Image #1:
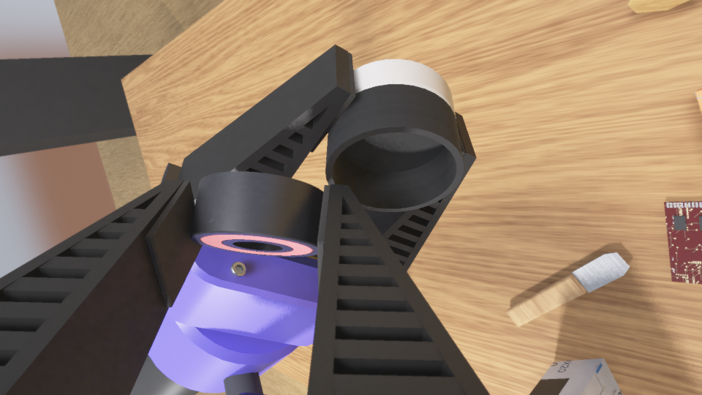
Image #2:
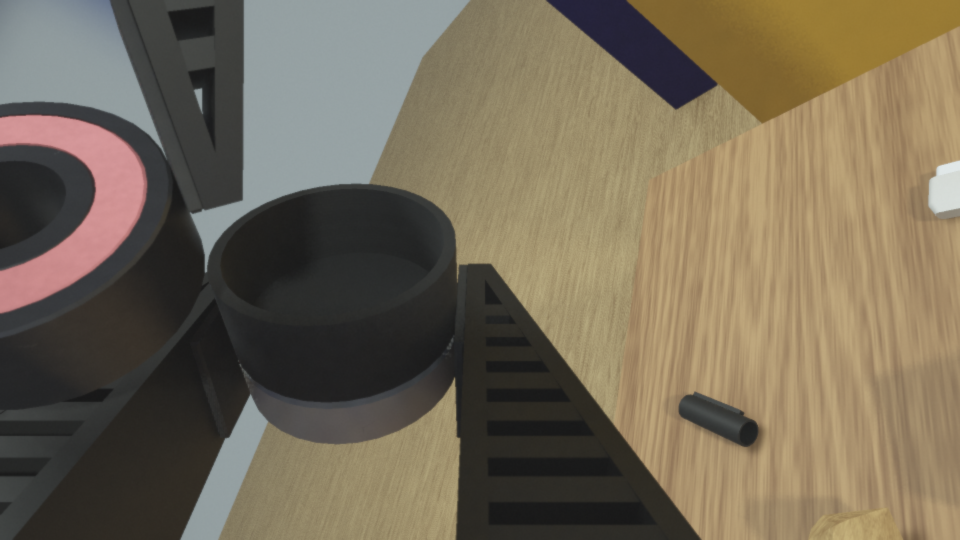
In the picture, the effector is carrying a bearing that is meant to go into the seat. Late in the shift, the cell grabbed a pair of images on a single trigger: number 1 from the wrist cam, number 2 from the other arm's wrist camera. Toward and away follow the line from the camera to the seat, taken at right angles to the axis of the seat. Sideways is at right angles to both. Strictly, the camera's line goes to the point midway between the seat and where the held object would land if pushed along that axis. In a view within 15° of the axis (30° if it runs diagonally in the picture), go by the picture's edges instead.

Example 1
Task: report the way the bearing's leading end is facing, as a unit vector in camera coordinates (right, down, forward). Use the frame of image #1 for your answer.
[0.07, -0.96, 0.29]
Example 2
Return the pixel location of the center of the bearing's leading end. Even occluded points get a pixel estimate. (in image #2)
(60, 281)
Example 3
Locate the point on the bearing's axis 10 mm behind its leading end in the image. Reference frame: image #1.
(259, 234)
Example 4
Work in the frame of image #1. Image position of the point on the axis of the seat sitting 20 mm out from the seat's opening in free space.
(397, 247)
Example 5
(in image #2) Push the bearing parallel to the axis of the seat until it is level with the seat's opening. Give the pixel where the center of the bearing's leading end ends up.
(84, 323)
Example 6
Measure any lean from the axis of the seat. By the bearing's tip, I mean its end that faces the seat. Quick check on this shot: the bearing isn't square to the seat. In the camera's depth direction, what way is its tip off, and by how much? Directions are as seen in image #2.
Away from the camera, 18°
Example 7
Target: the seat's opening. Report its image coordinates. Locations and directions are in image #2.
(335, 242)
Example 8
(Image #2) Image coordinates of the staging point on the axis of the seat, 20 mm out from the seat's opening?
(309, 104)
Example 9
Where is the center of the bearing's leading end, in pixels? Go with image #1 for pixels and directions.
(264, 193)
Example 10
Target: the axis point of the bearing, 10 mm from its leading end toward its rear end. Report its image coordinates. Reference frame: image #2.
(11, 223)
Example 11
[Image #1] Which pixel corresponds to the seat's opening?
(393, 175)
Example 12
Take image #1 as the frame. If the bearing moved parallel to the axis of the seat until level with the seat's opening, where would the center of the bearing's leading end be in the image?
(268, 172)
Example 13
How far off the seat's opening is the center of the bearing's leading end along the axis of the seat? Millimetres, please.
6.3 mm
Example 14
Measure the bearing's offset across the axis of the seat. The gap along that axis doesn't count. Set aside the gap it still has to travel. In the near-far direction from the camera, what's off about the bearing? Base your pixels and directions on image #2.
It's too near the camera.
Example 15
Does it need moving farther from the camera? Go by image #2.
Yes.
